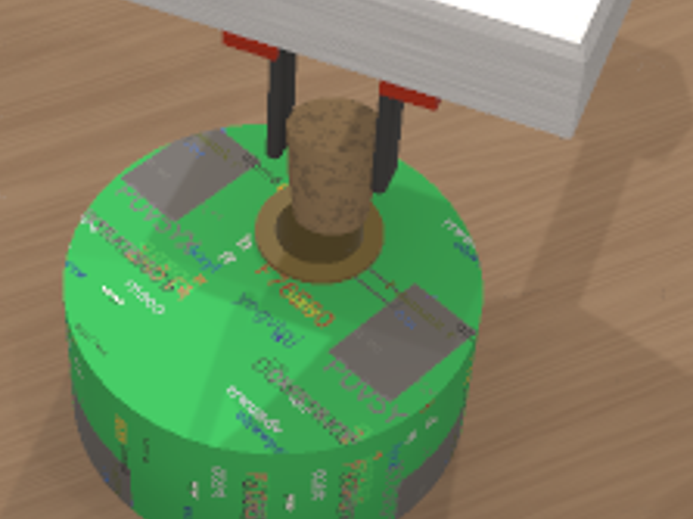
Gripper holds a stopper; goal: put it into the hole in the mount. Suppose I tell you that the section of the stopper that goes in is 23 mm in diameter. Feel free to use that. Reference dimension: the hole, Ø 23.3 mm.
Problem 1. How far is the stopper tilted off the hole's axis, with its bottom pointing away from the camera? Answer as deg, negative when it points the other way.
-13
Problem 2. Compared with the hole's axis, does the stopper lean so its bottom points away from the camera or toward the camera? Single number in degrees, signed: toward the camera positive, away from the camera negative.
13
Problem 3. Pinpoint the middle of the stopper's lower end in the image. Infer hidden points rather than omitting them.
(330, 211)
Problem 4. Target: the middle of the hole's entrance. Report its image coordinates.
(319, 229)
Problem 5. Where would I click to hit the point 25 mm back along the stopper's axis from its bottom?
(334, 132)
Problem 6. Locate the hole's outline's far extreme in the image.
(322, 196)
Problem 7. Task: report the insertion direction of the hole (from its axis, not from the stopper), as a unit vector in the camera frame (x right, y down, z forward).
[-0.01, 0.65, 0.76]
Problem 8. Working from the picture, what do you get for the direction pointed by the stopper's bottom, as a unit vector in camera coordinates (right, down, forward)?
[-0.01, 0.81, 0.59]
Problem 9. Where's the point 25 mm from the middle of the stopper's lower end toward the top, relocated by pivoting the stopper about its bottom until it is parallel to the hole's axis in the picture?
(335, 147)
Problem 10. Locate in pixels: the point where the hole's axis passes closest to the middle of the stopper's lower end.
(321, 209)
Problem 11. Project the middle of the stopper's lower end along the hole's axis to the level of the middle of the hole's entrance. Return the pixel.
(329, 232)
